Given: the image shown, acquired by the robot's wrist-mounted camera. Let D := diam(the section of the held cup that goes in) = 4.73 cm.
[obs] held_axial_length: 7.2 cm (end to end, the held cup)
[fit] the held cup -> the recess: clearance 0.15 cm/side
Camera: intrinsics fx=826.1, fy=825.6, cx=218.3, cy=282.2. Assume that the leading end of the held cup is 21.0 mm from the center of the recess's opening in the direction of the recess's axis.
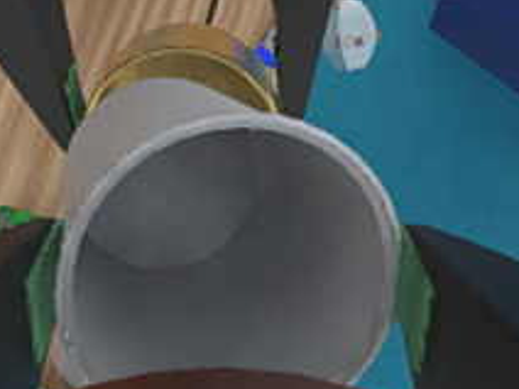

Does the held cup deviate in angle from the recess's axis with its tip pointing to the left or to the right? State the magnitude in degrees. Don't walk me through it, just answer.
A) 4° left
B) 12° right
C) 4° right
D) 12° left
D
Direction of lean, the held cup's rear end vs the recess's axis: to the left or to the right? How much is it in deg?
Right, 12°
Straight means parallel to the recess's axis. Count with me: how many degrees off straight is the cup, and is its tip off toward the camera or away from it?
8 degrees, away from the camera.
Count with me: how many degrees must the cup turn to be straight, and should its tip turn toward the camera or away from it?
8 degrees, toward the camera.
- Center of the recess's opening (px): (182, 150)
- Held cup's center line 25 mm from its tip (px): (183, 208)
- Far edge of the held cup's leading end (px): (149, 270)
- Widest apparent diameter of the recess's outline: 193 px
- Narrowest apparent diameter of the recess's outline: 183 px
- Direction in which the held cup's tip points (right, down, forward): [-0.22, -0.37, 0.90]
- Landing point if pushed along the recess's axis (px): (170, 150)
